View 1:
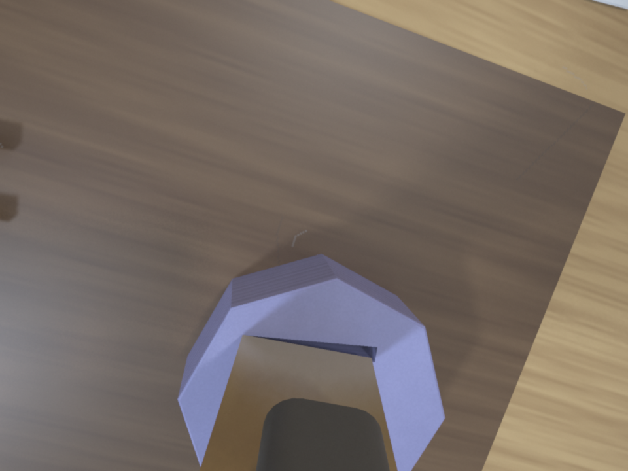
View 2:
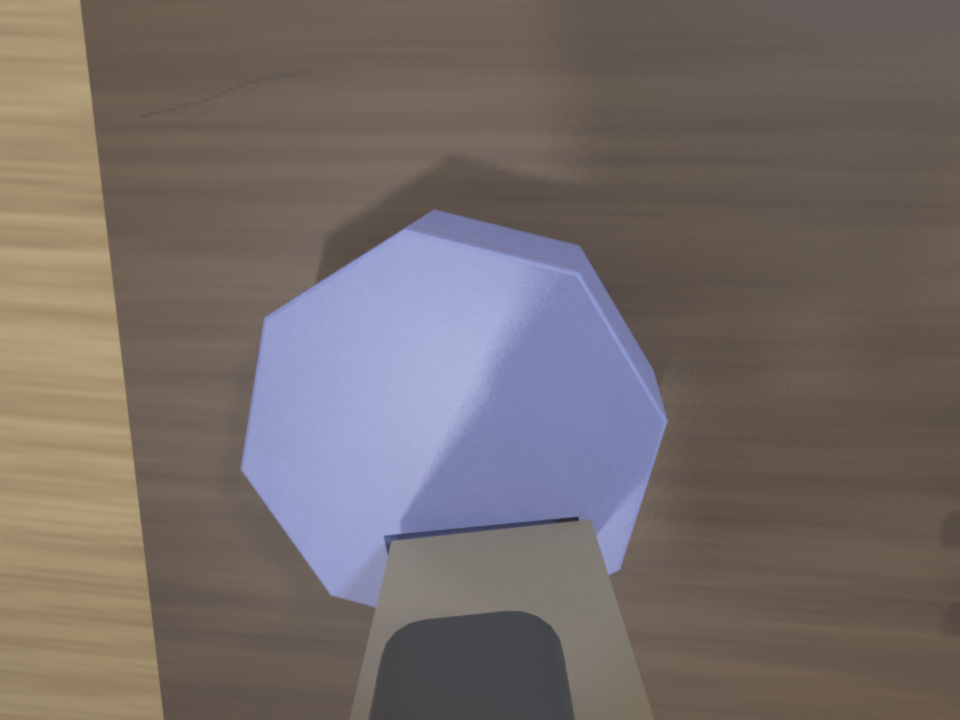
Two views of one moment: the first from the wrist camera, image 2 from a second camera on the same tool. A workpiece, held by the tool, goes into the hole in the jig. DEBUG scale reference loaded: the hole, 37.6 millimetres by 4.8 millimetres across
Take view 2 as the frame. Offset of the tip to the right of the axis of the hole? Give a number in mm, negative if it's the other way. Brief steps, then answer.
Tip at (492, 540), hole at (481, 537)
Gap along the axis ≈ 2.5 mm
Pushed straight in, it lands at (493, 534)
Its miss has a component of 11.5 px right
Scale that way ≈ 5.29 px/mm
Offset = 11.5 / 5.29 = 2.2 mm
So: 2.2
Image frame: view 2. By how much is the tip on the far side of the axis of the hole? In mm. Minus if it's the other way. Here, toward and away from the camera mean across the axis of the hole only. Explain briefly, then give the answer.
View 2: tip at (492, 540), hole at (481, 537)
View 1: tip at (305, 353), hole at (313, 349)
Let g be the gap along the axis, d the offset away from view 2's camera, and s the offset to the right in view 2
s ≈ 2.2 mm
In view 2 it looks 0.1 mm out along the axis: 0.48 g + 0.88 d - 0.01 s = 0.1
In view 1 it looks 0.4 mm out along the axis: 0.41 g - 0.64 d - 0.65 s = 0.4
Solving: g = 2.5 mm, d = -1.2 mm
So: -1.2
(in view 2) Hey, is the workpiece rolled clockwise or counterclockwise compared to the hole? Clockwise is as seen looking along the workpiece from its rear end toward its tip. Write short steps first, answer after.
Across its tip, its midline runs from (393, 551) to (592, 530)
Matched to the hole, that would run from (394, 555) to (591, 525)
So it's rolled about 3° clockwise
So: clockwise
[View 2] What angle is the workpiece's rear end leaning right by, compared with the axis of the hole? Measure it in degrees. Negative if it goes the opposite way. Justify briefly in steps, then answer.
Tip at (492, 540)
20 mm back along its center line: (494, 593)
If it were straight, that would be at (480, 599)
The difference has a component of 12.2 px right
At about 6.13 px/mm, that's 12.2 / 6.13 = 2.0 mm
Its rear end leans asin(2.0 / 20) = 6° that way, so its tip points left
So: 6
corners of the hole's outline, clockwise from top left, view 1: (249, 335), (377, 347), (374, 362), (247, 351)
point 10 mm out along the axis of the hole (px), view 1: (318, 363)
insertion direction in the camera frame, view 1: [-0.13, -0.19, 0.97]
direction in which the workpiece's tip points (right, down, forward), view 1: [0.00, -0.22, 0.98]
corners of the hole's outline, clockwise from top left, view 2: (383, 535), (578, 516), (582, 539), (388, 557)
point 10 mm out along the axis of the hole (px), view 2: (474, 564)
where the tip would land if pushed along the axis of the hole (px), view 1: (305, 349)
